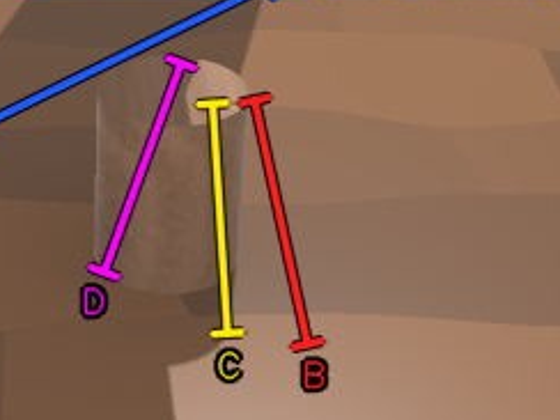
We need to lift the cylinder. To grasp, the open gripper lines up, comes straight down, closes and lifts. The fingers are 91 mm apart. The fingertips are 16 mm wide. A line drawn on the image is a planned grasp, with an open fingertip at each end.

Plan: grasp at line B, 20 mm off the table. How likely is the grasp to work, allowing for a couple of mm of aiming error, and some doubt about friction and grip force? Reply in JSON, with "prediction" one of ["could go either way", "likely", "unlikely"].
{"prediction": "unlikely"}
